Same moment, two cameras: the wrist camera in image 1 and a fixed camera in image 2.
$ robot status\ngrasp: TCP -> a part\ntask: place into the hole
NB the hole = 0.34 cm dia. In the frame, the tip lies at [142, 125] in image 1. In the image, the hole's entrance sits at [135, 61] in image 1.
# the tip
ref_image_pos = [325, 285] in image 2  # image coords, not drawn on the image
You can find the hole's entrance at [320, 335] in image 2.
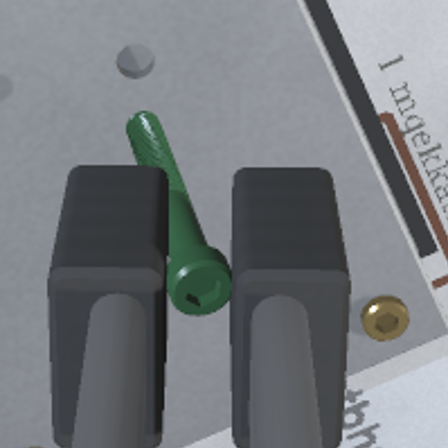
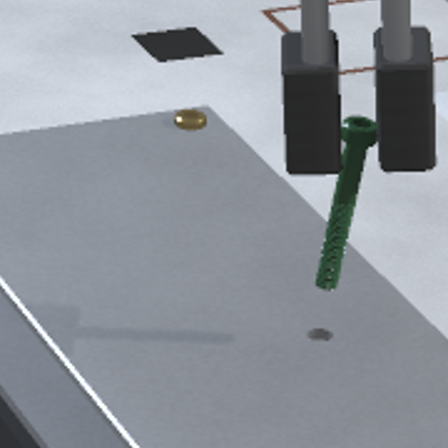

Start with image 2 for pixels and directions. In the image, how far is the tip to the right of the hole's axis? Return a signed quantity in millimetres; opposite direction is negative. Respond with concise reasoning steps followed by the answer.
Tip at [325, 285], hole at [320, 335]
Gap along the axis ≈ 8.3 mm
Pushed straight in, it lands at [321, 342]
Its miss has a component of 2.0 px to the right
Scale that way ≈ 7.81 px/mm
Offset = 2.0 / 7.81 = 0.3 mm
Final answer: 0.3
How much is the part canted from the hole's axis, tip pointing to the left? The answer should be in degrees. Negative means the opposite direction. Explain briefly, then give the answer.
Tip at [325, 285]
20 mm back along its center line: [356, 147]
If it were straight, that would be at [336, 142]
The difference has a component of 20.3 px to the right
At about 8.04 px/mm, that's 20.3 / 8.04 = 2.5 mm
Its rear end leans asin(2.5 / 20) = 7° that way, so its tip points to the left
Final answer: 7
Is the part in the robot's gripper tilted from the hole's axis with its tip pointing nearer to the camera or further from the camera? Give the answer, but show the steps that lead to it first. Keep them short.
If it were straight, the part would be seen about 63° from end-on
It's seen about 61° from end-on
Its rear end leans 63 - 61 = 2° nearer to the camera, so its tip points further from the camera
Final answer: further
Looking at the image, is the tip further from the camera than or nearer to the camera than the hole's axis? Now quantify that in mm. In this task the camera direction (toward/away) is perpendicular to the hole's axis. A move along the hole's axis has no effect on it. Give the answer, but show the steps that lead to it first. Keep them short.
Image 2: tip at [325, 285], hole at [320, 335]
Image 1: tip at [142, 125], hole at [135, 61]
Let g be the gap along the axis, d the offset away from image 2's camera, and s the offset to the right in image 2
s ≈ 0.3 mm
In image 2 it looks 6.4 mm out along the axis: 0.88 g + 0.47 d = 6.4
In image 1 it looks 5.4 mm out along the axis: 0.42 g - 0.9 d + 0.14 s = 5.4
Solving: g = 8.4 mm, d = -2.0 mm
Final answer: nearer, 2.0 mm
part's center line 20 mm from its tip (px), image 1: [193, 263]
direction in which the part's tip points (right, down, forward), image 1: [-0.22, -0.42, 0.88]
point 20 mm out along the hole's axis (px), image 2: [330, 195]
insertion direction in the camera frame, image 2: [-0.06, 0.91, 0.40]
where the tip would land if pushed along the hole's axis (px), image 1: [137, 82]
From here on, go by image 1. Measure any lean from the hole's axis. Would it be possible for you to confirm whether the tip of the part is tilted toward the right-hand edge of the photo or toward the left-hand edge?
It is tilted toward the left-hand edge.
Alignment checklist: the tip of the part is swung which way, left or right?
left
